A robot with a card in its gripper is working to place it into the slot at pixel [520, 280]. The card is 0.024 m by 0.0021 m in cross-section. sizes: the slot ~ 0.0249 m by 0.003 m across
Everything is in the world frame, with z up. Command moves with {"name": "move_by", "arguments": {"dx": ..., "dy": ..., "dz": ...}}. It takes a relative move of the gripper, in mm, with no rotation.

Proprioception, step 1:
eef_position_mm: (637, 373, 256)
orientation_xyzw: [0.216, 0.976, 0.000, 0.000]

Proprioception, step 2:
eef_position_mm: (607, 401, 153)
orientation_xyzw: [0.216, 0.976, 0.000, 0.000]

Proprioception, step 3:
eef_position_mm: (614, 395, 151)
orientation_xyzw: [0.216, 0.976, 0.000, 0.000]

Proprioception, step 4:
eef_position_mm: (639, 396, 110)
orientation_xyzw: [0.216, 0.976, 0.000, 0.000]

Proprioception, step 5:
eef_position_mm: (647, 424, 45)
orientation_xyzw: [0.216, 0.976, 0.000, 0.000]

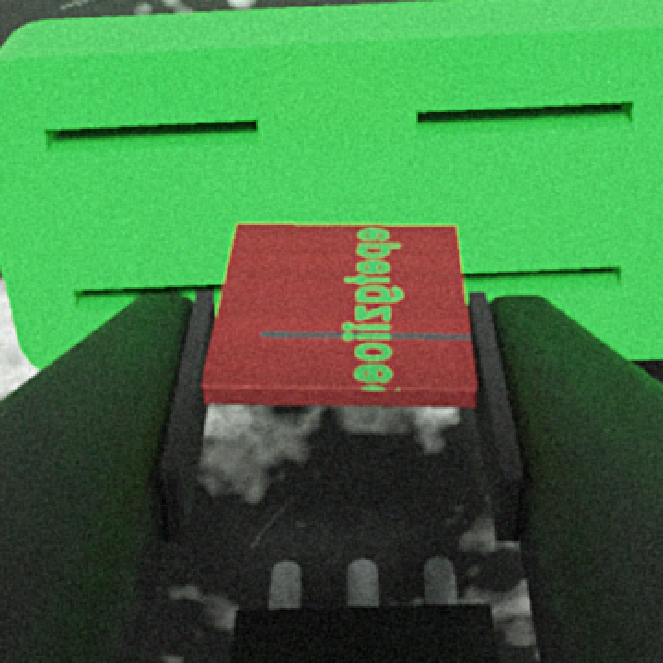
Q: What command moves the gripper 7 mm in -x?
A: {"name": "move_by", "arguments": {"dx": -7, "dy": 0, "dz": 0}}
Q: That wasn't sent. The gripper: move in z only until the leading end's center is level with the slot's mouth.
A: {"name": "move_by", "arguments": {"dx": 0, "dy": 0, "dz": -13}}
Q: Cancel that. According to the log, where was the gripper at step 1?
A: (637, 373, 256)
